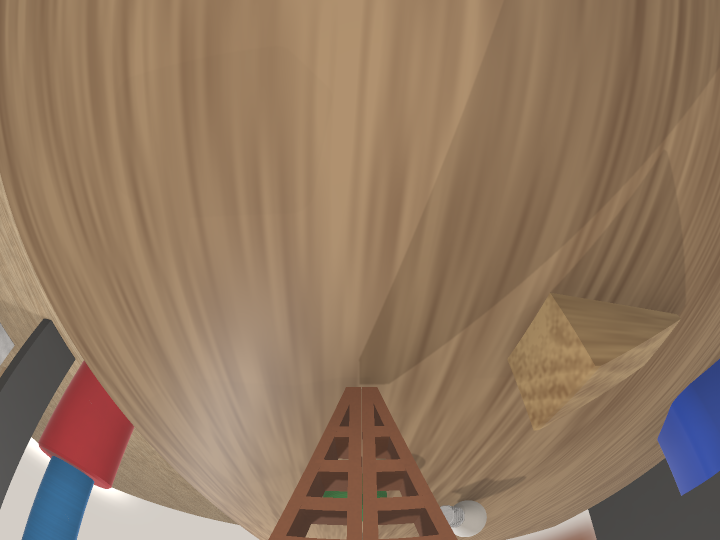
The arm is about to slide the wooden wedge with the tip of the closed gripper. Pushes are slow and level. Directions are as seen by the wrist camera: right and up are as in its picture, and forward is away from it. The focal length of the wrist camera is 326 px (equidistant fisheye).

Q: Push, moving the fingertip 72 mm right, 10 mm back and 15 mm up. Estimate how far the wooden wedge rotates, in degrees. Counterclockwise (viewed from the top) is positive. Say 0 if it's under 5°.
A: 0

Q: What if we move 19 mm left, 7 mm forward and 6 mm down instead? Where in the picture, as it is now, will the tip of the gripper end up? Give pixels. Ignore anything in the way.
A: (308, 406)
